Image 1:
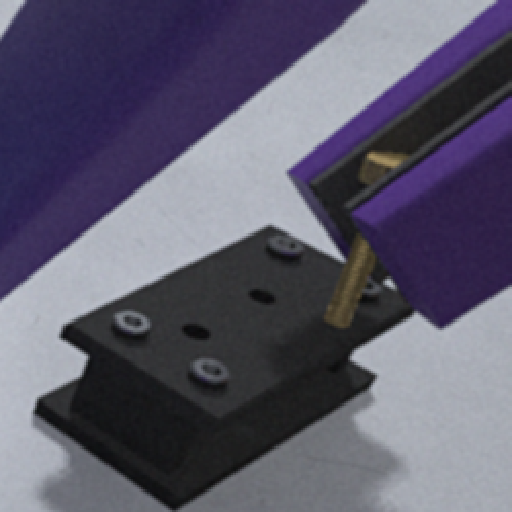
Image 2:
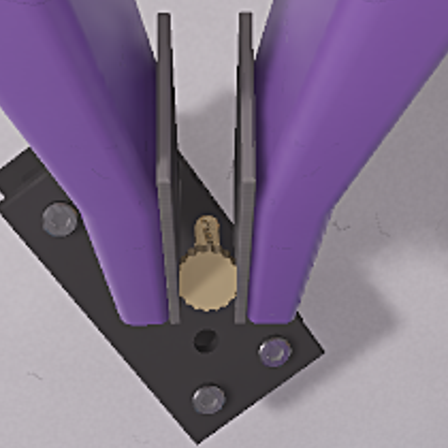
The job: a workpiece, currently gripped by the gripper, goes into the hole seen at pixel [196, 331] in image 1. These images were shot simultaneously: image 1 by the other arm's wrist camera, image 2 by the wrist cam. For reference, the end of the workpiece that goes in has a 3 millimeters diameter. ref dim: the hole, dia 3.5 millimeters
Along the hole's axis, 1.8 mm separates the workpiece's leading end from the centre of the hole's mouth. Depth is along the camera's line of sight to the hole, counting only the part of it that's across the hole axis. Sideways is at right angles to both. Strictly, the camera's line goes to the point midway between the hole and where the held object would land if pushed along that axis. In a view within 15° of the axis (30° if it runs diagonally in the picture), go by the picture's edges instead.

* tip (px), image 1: [336, 322]
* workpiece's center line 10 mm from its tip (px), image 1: [367, 243]
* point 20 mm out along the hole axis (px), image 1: [262, 184]
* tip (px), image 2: [207, 226]
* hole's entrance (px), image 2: [206, 341]
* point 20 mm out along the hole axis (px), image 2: [239, 408]
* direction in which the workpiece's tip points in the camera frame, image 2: [-0.01, -0.44, 0.90]
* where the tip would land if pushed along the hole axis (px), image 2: [204, 221]
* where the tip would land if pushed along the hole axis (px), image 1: [329, 334]
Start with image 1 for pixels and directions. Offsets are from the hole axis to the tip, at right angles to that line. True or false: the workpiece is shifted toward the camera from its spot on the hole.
False
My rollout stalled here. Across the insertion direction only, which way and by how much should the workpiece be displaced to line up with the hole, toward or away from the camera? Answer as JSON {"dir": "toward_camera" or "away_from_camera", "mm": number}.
{"dir": "toward_camera", "mm": 9.8}
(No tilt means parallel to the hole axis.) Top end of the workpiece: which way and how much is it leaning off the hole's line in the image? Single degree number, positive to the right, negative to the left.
-5°
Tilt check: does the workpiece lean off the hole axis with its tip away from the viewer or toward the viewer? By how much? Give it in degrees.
10° toward
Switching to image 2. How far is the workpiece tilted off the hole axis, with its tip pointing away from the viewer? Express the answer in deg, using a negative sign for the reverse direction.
6
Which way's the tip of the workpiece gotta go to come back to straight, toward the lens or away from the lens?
Toward
